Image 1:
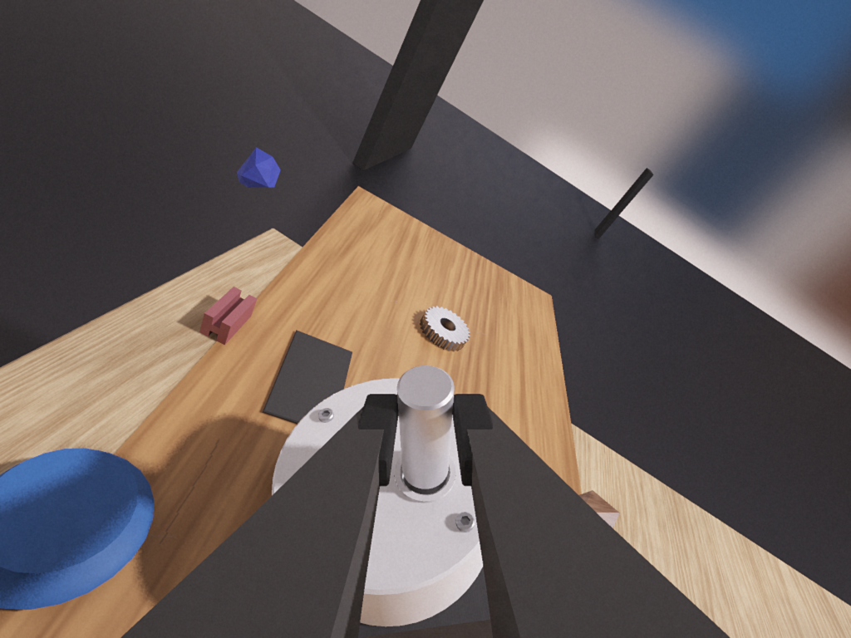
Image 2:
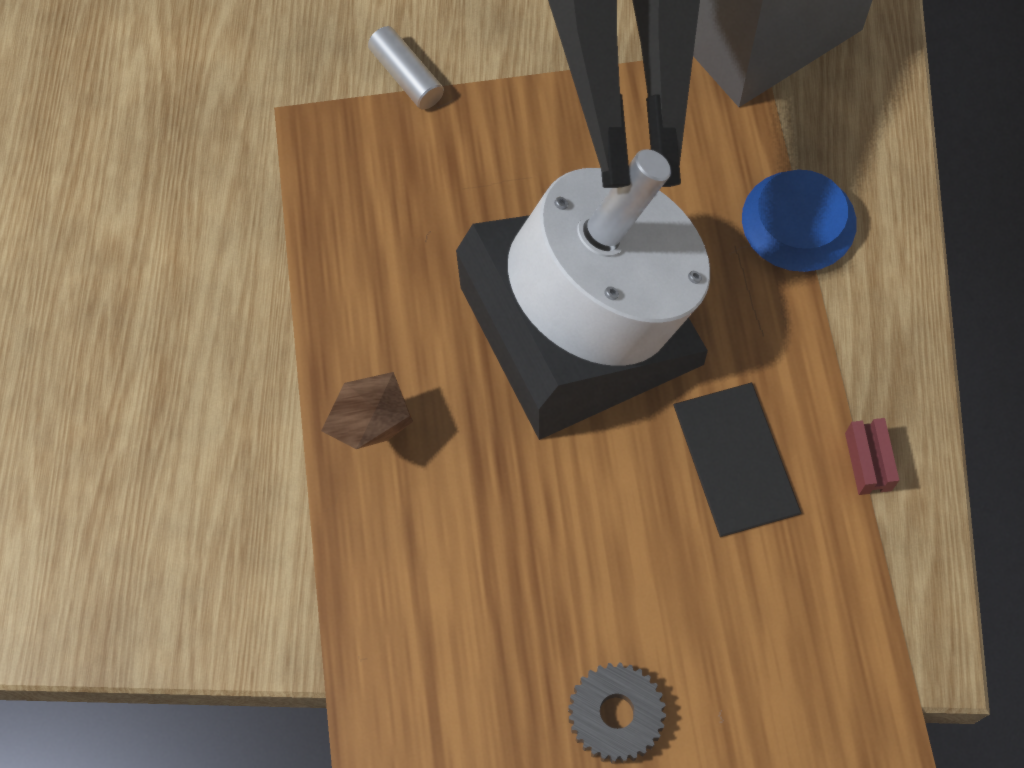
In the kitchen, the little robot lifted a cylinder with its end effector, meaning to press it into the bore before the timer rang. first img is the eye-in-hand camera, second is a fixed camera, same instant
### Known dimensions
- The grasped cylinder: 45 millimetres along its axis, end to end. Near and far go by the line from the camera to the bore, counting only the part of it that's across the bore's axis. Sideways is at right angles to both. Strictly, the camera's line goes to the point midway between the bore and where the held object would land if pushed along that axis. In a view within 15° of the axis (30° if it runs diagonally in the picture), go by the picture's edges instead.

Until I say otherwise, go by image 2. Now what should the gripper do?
It's lined up and straight, so slide it straight in.
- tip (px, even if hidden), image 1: x=425, y=468
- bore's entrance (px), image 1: x=425, y=471
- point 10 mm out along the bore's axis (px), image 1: x=425, y=456
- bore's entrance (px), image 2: x=601, y=234
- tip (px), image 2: x=603, y=231
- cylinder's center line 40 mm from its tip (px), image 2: x=648, y=171
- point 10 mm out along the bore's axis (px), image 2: x=612, y=220
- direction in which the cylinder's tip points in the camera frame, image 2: [-0.40, 0.52, 0.75]
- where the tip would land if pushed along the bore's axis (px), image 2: x=601, y=234
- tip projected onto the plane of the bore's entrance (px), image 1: x=425, y=471

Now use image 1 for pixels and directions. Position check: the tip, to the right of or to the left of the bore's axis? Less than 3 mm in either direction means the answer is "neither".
neither
